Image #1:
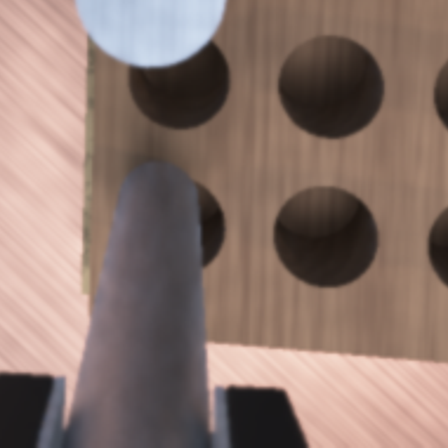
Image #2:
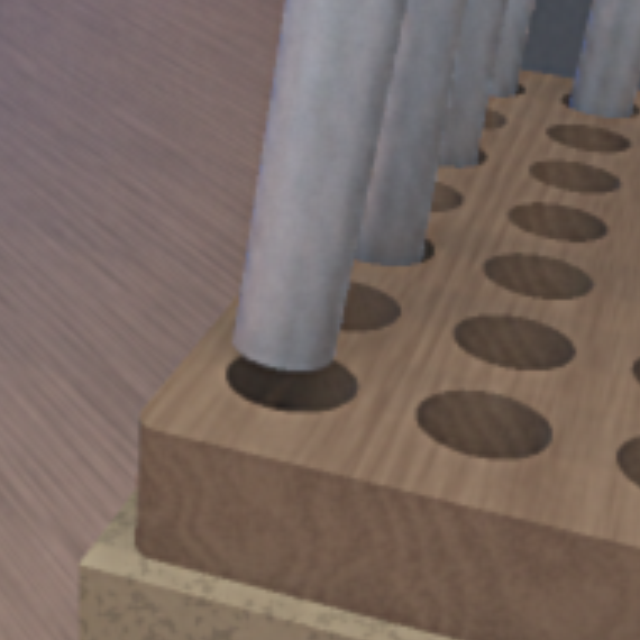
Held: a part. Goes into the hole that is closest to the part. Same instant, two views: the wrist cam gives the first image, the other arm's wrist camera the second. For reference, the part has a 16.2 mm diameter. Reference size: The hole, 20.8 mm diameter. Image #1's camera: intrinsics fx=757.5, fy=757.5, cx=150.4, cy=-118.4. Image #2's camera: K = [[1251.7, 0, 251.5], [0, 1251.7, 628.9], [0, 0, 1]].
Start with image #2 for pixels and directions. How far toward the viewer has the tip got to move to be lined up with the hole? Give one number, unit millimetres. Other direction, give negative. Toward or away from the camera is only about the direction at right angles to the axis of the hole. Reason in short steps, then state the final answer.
Image #2: tip at [283, 348], hole at [292, 379]
Image #1: tip at [158, 201], hole at [174, 226]
Let g be the gap along the axis, d the offset away from image #2's camera, and s the offset to the right in image #2
s ≈ -1.9 mm
In image #2 it looks 4.7 mm out along the axis: 0.89 g + 0.46 d = 4.7
In image #1 it looks -3.9 mm out along the axis: 0.44 g - 0.85 d - 0.29 s = -3.9
Solving: g = 2.0 mm, d = 6.3 mm
So: 6.3
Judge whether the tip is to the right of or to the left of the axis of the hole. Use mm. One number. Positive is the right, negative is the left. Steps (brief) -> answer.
Tip at [283, 348], hole at [292, 379]
Gap along the axis ≈ 2.0 mm
Pushed straight in, it lands at [282, 359]
Its miss has a component of 12.0 px to the left
Scale that way ≈ 6.37 px/mm
Offset = 12.0 / 6.37 = 1.9 mm
So: -1.9
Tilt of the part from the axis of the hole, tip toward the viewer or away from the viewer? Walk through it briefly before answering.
If it were straight, the part would be seen about 64° from end-on
It's seen about 67° from end-on
Its tail end leans 67 - 64 = 3° away from the viewer, so its tip points toward the viewer
So: toward
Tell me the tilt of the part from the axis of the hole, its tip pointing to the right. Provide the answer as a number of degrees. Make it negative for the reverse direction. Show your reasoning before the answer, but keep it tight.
Tip at [283, 348]
50 mm back along its center line: [345, 2]
If it were straight, that would be at [321, 3]
The difference has a component of 24.5 px to the right
At about 7.48 px/mm, that's 24.5 / 7.48 = 3.3 mm
Its tail end leans asin(3.3 / 50) = 4° that way, so its tip points to the left
So: -4
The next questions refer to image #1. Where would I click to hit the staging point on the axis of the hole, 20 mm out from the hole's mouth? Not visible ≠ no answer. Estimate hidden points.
[167, 280]
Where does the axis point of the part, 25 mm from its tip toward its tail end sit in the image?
[153, 257]
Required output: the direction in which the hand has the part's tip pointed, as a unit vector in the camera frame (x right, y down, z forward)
[0.04, 0.04, 1.00]
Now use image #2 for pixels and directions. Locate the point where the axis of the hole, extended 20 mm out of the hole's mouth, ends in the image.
[306, 255]
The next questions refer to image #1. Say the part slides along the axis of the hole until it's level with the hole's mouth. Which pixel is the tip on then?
[159, 197]
